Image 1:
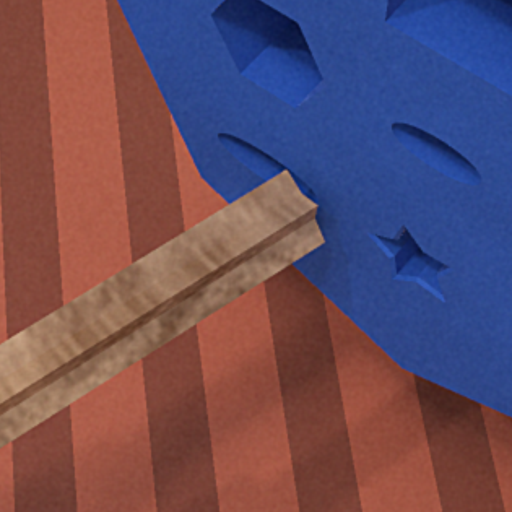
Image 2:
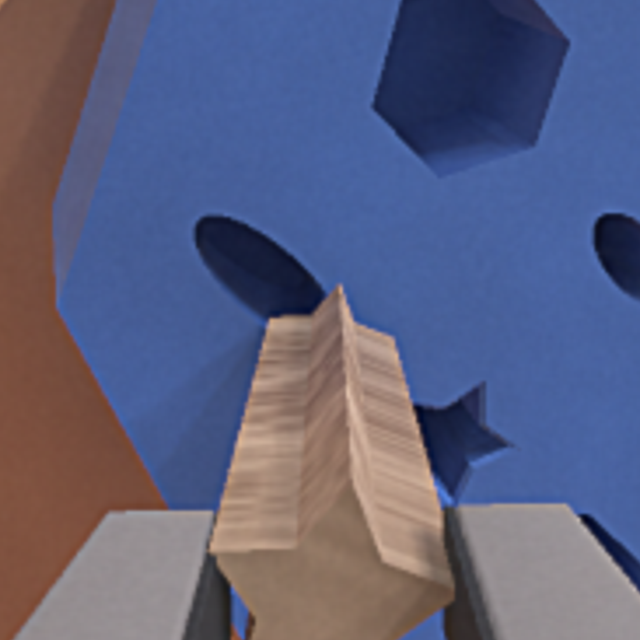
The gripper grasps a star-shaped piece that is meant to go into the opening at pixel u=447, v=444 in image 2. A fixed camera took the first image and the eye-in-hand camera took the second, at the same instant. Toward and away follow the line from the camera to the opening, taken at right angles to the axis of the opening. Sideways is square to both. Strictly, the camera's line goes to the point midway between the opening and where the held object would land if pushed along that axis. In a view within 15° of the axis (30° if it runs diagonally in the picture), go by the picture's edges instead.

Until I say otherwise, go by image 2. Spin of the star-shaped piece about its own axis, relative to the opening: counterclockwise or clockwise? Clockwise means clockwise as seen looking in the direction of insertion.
Counterclockwise
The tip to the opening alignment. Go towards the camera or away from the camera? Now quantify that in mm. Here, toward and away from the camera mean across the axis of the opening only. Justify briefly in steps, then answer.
Image 2: tip at (328, 347), opening at (447, 444)
Image 1: tip at (301, 206), opening at (411, 262)
Let g be the gap along the axis, d the offset away from image 2's camera, and s the offset to the right in image 2
s ≈ -8.0 mm
In image 2 it looks -22.4 mm out along the axis: 0.52 g + 0.85 d + 0.03 s = -22.4
In image 1 it looks 6.4 mm out along the axis: 0.88 g - 0.47 s = 6.4
Solving: g = 3.0 mm, d = -27.9 mm
Answer: Away, 27.9 mm
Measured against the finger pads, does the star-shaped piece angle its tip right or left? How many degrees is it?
0 deg
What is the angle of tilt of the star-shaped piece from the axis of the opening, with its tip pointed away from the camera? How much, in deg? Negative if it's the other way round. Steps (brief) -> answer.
Tip at (328, 347)
50 mm back along its center line: (328, 430)
If it were straight, that would be at (414, 502)
The difference has a component of 98.4 px towards the camera
At about 7.4 px/mm, that's 98.4 / 7.4 = 13.3 mm
Its tail end leans asin(13.3 / 50) = 15° that way, so its tip points away from the camera
Answer: +15
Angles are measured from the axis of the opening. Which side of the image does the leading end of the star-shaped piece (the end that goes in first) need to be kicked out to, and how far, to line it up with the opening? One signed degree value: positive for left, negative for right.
4°
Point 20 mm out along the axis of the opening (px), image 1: (359, 324)
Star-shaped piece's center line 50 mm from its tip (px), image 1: (119, 319)
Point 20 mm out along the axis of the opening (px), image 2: (485, 501)
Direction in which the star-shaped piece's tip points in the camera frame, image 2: [0.04, -0.32, 0.95]
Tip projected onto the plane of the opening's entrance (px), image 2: (324, 340)
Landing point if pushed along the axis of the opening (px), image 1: (309, 197)
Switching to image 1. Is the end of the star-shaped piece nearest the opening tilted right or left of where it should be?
right
